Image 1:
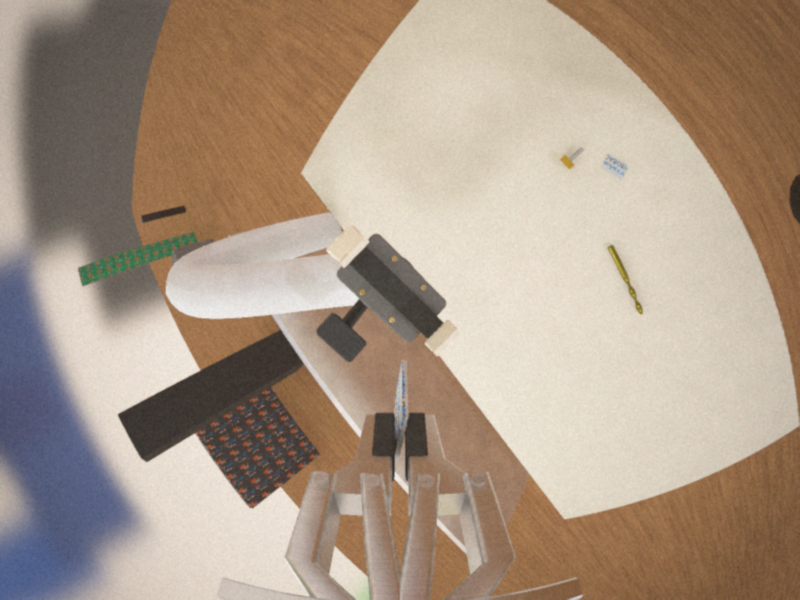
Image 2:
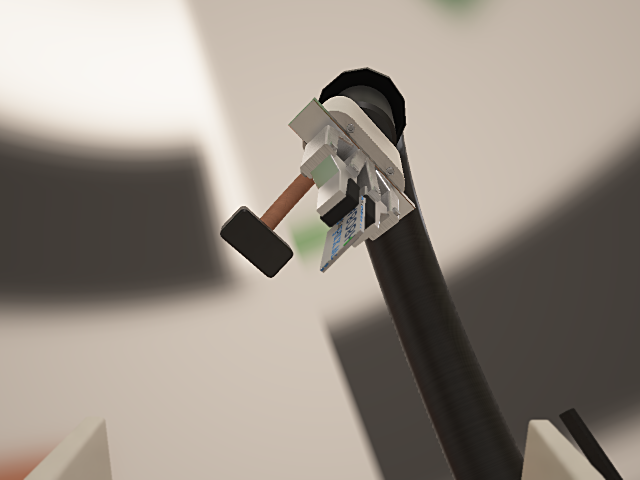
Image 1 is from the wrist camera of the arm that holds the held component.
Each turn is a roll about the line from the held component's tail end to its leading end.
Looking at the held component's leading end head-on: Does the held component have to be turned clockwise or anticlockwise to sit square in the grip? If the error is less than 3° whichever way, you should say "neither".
clockwise

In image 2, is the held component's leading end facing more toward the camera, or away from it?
toward

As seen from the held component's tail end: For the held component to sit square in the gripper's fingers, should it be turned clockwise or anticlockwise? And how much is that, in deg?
anticlockwise, 7°

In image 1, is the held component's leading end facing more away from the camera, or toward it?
away
